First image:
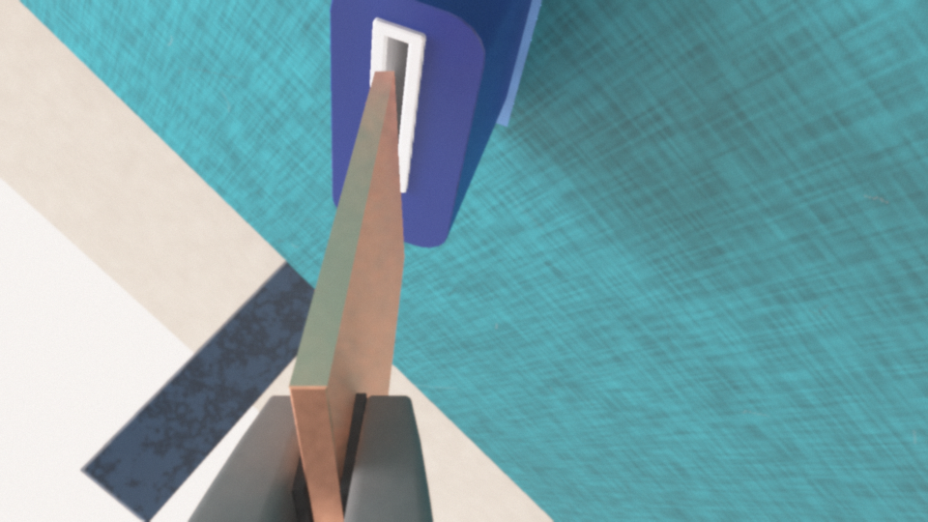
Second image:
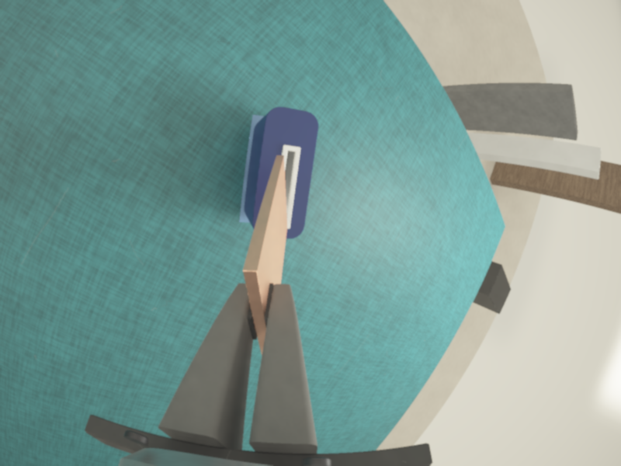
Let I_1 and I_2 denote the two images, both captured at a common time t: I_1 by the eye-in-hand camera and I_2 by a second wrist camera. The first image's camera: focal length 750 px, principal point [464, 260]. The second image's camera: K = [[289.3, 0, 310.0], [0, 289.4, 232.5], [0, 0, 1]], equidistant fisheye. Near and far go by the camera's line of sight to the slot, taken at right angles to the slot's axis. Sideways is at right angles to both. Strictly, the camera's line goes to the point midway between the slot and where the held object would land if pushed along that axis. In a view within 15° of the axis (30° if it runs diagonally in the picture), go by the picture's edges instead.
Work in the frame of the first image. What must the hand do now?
Swing the grasped panel's rear end 8° to the left and 26° further from the camera, pivoting on its tip. Turn it 12° clockwise, as seen from its rear end. Move the grasped panel 5 mm to the left and 4 mm further from the camera. Then push it straight in.
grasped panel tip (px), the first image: [390, 170]
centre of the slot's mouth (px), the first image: [390, 118]
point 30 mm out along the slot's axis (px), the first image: [339, 213]
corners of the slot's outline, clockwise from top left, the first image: [386, 38], [408, 45], [394, 182], [377, 176]
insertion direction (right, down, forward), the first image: [0.31, -0.78, 0.55]
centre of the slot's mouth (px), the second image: [286, 187]
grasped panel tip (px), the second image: [282, 193]
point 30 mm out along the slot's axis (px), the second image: [299, 192]
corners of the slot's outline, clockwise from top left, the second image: [287, 150], [295, 151], [285, 223], [278, 223]
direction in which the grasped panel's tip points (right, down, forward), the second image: [0.00, -0.57, 0.82]
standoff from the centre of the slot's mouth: 17 mm
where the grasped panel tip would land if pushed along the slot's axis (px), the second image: [276, 190]
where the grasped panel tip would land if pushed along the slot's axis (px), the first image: [416, 119]
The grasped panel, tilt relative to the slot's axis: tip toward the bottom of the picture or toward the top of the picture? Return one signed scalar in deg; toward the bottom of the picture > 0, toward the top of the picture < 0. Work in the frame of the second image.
-20
